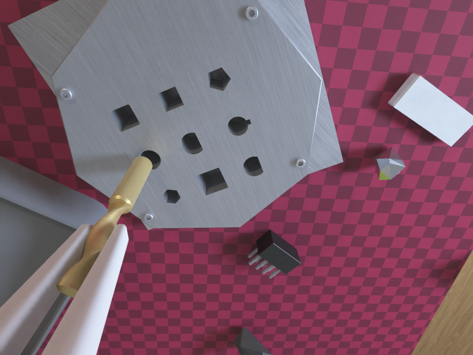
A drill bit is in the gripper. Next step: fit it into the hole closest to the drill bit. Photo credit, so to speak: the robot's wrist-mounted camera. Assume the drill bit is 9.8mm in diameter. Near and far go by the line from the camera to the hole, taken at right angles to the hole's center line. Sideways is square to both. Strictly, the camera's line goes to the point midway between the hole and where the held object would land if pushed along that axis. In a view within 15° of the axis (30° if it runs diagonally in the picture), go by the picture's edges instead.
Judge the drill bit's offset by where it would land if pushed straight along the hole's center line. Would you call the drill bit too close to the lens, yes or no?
No
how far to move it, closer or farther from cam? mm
closer, 1.5 mm
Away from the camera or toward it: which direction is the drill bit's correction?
Toward the camera.
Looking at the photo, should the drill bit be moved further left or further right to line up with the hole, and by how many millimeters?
Further right, 2.3 mm
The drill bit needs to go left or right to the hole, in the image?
Right
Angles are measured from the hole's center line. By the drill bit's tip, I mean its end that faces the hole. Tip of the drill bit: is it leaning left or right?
Right.
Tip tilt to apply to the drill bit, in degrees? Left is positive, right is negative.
+3.3°
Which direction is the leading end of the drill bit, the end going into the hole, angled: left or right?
right
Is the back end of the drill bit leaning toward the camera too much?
No
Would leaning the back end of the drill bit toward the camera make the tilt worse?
No
